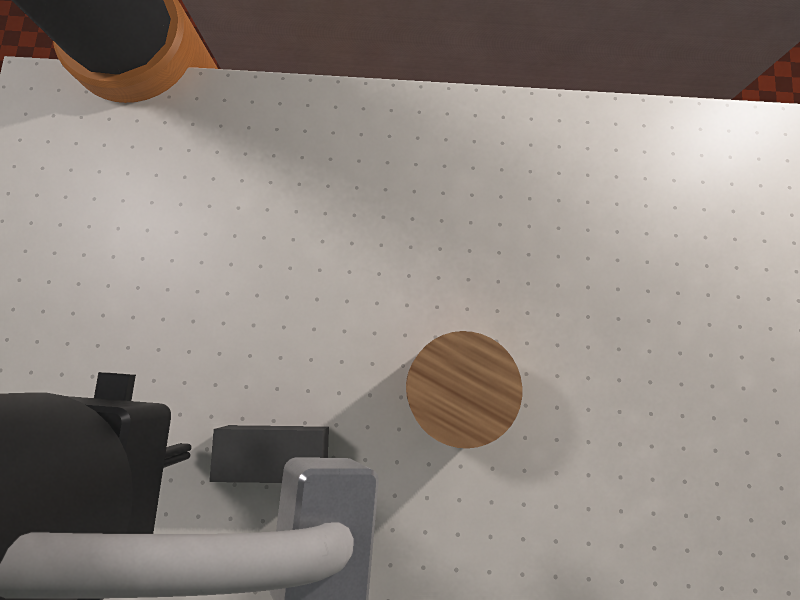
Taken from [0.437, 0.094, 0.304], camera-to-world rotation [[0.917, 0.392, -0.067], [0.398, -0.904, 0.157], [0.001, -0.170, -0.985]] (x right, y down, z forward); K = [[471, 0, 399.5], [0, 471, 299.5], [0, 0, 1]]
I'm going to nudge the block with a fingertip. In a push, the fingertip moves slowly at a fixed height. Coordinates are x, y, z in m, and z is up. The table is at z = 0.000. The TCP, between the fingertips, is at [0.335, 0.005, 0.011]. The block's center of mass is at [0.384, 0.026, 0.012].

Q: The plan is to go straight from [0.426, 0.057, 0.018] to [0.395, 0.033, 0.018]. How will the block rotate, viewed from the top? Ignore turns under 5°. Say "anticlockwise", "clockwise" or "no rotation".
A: no rotation
